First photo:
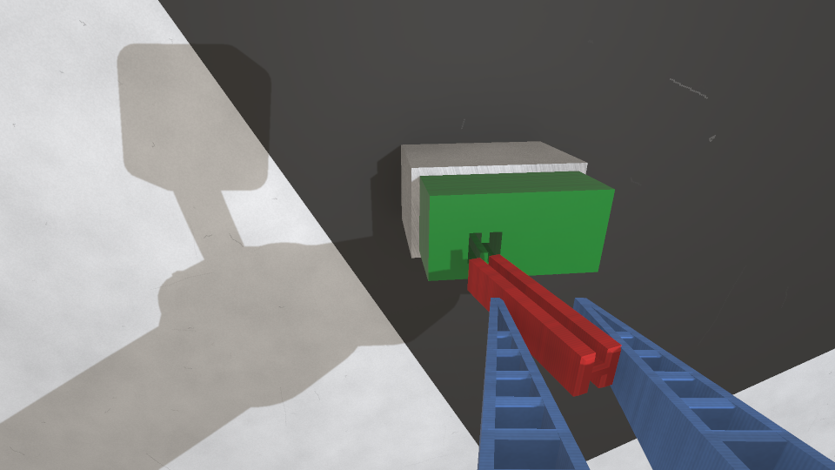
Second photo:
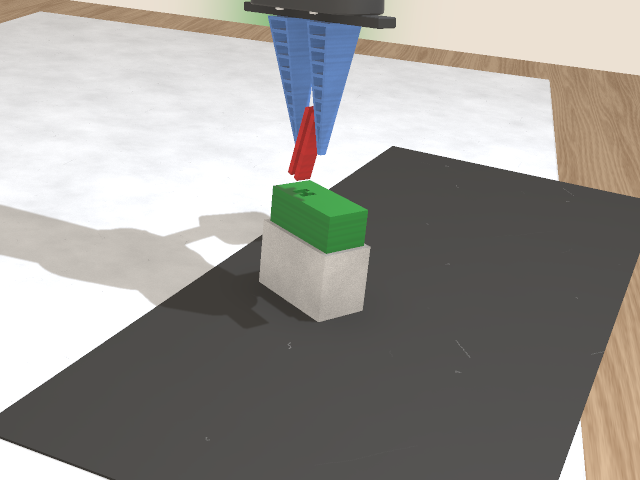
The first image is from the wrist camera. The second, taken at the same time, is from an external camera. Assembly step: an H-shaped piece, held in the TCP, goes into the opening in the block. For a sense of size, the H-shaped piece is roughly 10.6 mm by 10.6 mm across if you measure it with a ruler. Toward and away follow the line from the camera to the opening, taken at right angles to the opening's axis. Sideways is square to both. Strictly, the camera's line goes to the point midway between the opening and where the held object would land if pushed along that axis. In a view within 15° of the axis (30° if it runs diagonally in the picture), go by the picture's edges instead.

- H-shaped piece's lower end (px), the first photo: (482, 271)
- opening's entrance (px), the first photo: (484, 247)
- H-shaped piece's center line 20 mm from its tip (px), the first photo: (519, 303)
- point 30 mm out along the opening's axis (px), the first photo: (515, 294)
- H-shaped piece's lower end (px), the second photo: (298, 176)
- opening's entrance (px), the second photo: (304, 192)
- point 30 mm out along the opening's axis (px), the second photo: (308, 148)
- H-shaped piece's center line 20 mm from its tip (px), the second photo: (306, 149)
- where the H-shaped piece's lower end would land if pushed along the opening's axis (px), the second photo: (297, 191)
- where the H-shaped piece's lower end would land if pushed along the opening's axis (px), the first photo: (473, 256)
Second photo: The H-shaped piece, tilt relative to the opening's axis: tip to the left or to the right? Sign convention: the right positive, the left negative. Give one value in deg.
-9
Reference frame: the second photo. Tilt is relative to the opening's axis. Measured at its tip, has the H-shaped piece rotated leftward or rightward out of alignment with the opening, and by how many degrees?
Leftward, 9°
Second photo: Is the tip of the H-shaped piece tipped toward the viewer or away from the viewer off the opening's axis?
away
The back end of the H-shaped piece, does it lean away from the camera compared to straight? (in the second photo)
No
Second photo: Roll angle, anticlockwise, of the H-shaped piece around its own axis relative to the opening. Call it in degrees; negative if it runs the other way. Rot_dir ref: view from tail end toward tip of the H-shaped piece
0
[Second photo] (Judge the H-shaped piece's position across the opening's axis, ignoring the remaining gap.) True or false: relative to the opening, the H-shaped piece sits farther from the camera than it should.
True
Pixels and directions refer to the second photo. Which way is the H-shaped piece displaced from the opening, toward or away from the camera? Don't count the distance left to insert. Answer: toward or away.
away
